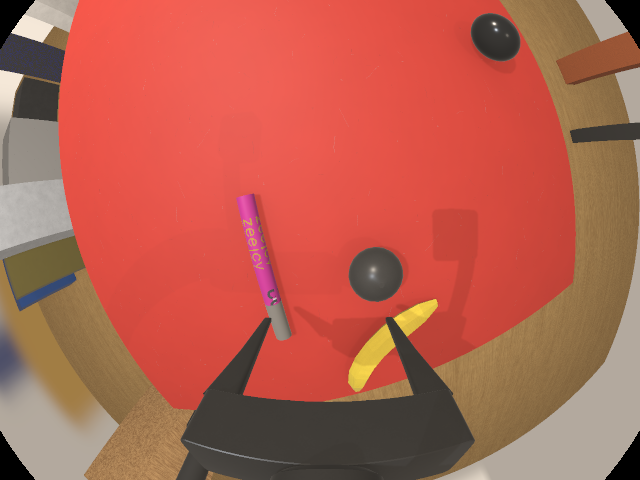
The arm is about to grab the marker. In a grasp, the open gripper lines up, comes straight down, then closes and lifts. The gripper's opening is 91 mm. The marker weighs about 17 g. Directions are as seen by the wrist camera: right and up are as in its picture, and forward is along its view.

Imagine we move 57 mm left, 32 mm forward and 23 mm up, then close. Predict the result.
It's held firmly, and lifts cleanly.

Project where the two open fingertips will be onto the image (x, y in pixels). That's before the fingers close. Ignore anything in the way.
[221, 282] and [315, 285]

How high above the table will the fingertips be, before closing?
8 mm

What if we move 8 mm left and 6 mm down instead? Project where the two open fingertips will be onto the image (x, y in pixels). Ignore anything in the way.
[262, 325] and [375, 326]
